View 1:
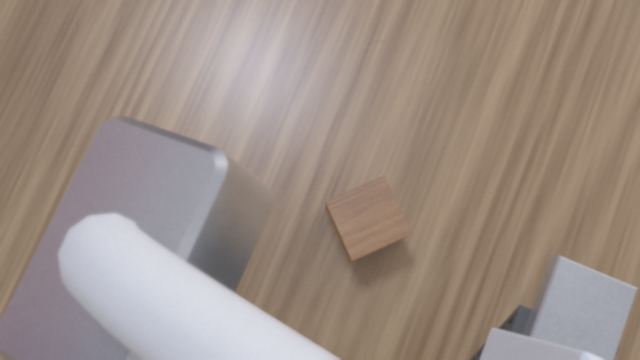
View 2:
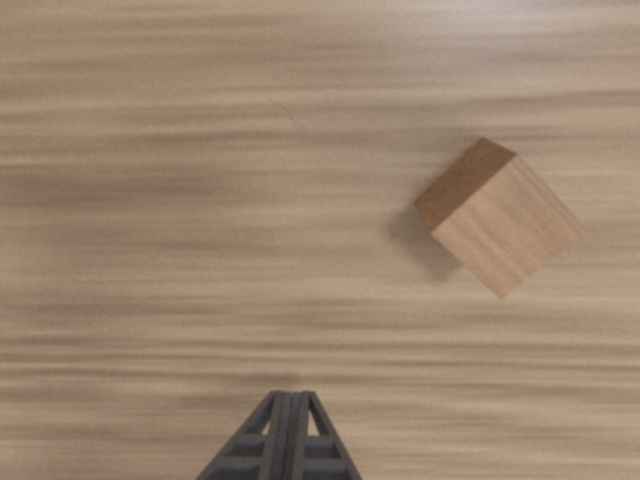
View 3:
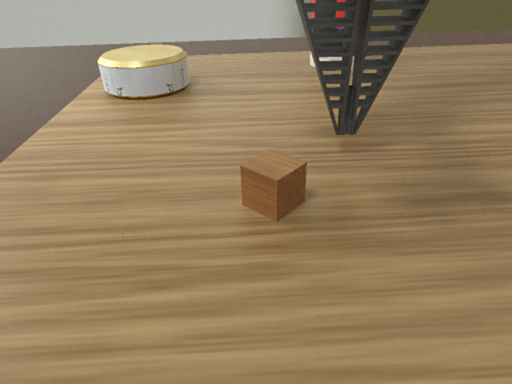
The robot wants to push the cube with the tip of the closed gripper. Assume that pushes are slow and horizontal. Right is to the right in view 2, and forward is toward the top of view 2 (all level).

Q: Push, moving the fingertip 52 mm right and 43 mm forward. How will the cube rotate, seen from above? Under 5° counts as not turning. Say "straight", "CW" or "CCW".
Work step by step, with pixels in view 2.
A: The push goes from (293, 397) to (507, 255).
In view 2, it goes mostly right.
The center of mass is at (490, 214). Projected to the push's height, it's at (496, 220).
The push's line passes below the center of mass.
Pushing right, below the center of mass, turns it counterclockwise.
Answer: CCW

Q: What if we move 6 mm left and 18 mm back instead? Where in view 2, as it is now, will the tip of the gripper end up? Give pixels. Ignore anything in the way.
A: (274, 449)
